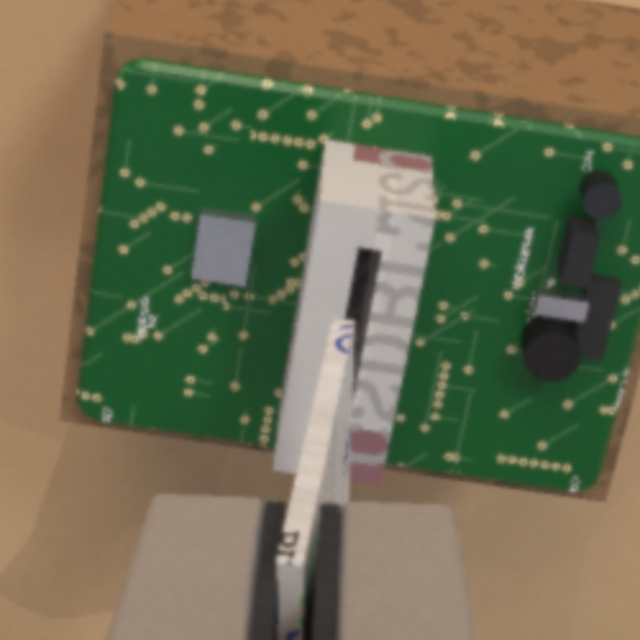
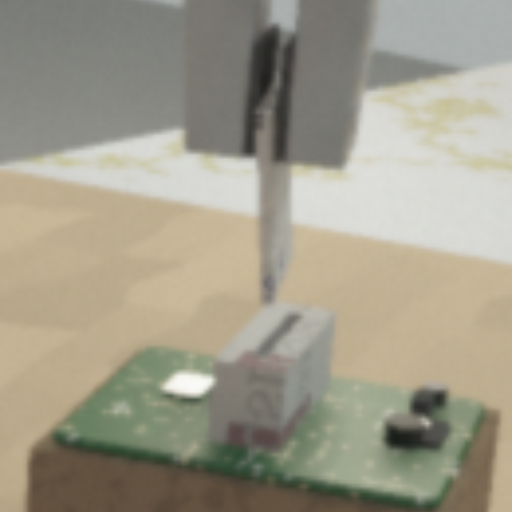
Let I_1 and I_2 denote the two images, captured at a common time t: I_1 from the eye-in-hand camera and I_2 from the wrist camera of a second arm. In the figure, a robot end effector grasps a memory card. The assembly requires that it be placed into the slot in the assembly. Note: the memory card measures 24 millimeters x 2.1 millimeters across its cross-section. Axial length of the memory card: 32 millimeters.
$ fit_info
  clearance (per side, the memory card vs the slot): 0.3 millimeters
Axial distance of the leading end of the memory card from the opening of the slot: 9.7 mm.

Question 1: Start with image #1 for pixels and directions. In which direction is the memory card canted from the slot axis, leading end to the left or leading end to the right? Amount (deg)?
right, 6°

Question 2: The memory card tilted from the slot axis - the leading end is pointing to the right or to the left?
right

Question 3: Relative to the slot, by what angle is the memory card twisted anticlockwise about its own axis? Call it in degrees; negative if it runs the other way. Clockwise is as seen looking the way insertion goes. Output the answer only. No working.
8

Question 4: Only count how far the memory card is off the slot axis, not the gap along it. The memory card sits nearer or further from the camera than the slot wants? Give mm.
Further, 1.8 mm.

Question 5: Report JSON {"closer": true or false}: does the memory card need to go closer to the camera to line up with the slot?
{"closer": true}

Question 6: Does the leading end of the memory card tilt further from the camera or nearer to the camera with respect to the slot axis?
nearer

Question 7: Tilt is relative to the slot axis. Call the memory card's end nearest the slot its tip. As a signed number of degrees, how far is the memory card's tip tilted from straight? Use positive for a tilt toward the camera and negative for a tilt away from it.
+2°

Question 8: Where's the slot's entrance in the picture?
(351, 348)

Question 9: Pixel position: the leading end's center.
(341, 418)

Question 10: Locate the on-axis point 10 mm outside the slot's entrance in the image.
(348, 406)

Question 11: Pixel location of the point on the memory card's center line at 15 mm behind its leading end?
(319, 526)

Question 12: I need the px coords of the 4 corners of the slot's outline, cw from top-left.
(357, 246), (382, 250), (344, 444), (321, 441)

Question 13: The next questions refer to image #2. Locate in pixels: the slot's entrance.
(278, 334)

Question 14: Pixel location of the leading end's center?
(277, 281)

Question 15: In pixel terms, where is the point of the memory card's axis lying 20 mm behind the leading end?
(274, 165)

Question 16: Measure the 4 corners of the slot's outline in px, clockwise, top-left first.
(289, 312), (304, 314), (265, 358), (250, 355)

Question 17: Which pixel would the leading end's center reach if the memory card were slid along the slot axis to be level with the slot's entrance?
(272, 337)

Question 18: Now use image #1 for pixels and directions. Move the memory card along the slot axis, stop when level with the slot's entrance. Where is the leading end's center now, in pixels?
(343, 362)
